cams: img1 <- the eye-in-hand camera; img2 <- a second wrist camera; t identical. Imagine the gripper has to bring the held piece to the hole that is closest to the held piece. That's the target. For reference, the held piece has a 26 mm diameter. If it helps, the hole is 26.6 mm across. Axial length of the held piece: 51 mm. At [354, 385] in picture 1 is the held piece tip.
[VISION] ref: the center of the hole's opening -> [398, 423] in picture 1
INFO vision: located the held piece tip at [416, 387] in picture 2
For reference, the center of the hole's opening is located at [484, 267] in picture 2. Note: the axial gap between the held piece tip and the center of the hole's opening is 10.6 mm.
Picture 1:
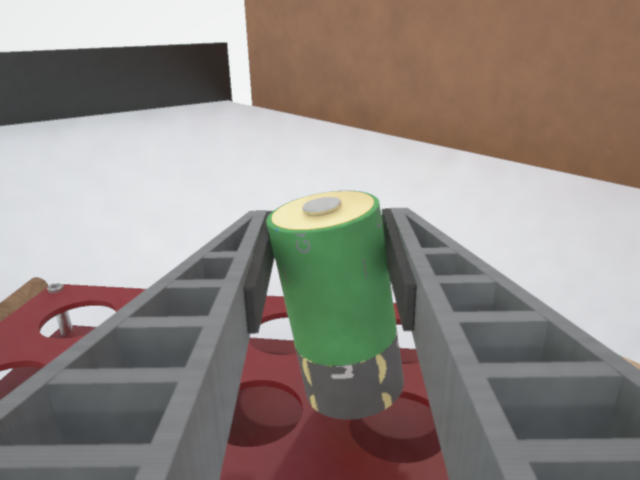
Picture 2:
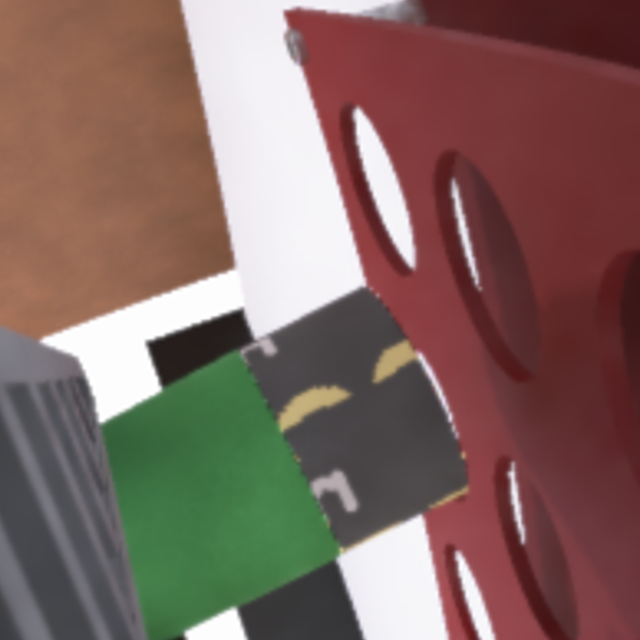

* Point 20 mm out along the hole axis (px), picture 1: [401, 361]
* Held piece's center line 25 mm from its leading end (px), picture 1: [339, 303]
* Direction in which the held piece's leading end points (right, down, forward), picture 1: [0.17, 0.91, 0.38]
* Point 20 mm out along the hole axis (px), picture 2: [315, 323]
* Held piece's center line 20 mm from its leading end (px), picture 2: [260, 467]
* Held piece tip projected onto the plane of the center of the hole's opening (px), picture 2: [499, 358]
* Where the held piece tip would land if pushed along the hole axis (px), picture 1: [354, 416]
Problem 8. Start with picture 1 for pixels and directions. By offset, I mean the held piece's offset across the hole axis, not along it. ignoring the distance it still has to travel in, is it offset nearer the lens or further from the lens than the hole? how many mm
further from the lens, 2 mm
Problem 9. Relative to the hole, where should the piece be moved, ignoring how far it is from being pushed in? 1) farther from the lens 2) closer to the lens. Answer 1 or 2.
2
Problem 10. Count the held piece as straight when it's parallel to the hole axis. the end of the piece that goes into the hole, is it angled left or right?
right
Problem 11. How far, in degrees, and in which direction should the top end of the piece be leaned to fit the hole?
9° to the right
